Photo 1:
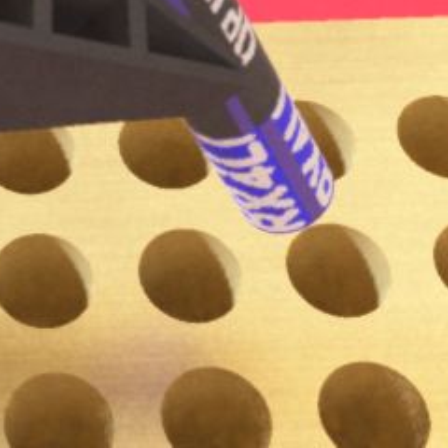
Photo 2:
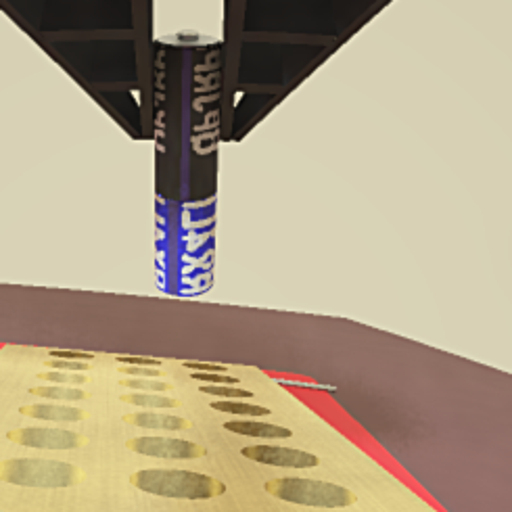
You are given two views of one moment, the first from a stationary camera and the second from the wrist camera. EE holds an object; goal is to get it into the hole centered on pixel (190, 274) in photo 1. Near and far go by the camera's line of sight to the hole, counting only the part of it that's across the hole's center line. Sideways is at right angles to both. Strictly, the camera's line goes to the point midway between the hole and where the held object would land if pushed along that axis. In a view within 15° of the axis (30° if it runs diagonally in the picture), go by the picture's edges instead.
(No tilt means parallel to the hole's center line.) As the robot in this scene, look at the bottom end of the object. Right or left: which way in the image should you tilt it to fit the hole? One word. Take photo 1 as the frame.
left

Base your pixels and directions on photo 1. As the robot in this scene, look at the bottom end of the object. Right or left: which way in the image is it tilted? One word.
right

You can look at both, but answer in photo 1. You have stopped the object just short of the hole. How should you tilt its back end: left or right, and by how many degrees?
Right, 28°

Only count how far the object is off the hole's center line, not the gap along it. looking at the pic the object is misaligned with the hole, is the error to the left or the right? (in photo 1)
to the right
